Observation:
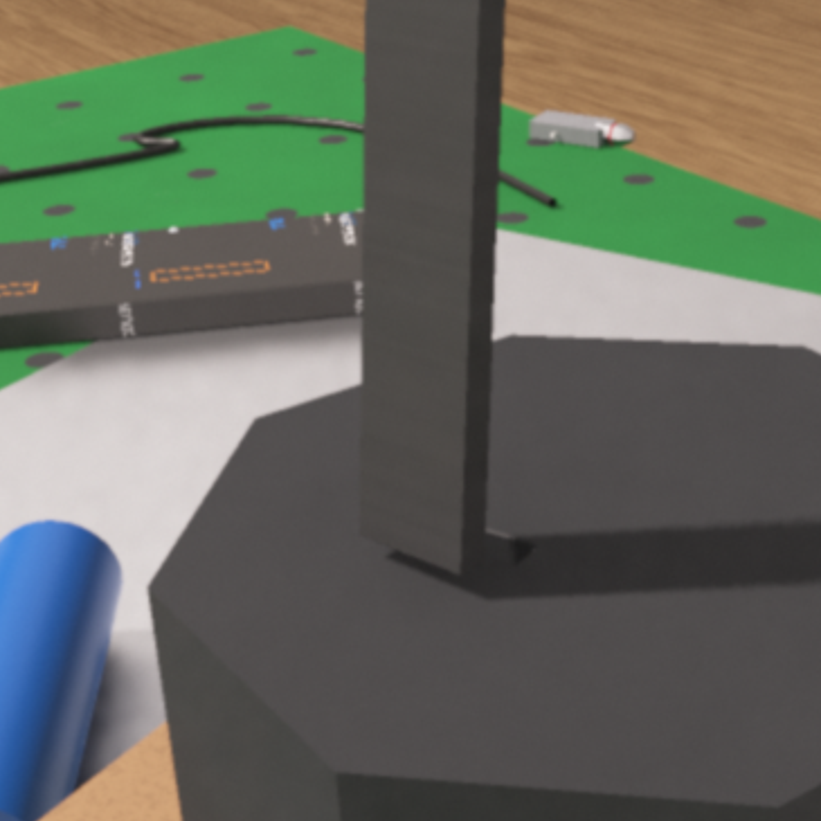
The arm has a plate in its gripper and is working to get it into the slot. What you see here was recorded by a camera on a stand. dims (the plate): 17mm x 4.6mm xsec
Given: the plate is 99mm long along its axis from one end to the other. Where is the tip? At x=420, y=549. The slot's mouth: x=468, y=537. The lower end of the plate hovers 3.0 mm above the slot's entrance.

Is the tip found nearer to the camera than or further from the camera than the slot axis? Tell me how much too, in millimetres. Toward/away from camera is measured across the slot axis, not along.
Nearer, 7 mm
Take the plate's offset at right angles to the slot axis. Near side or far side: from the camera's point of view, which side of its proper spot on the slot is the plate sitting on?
Near side
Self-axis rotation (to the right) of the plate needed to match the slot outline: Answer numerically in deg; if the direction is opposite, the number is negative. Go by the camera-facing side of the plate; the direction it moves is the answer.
7
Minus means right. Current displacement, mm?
6 mm
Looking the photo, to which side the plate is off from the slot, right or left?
Left
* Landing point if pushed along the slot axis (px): x=422, y=570
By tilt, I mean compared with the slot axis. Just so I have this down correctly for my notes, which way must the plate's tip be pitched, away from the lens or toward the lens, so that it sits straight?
Away
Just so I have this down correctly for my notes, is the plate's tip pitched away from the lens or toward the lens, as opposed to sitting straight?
Toward
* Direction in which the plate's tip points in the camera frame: [-0.04, 0.93, 0.36]
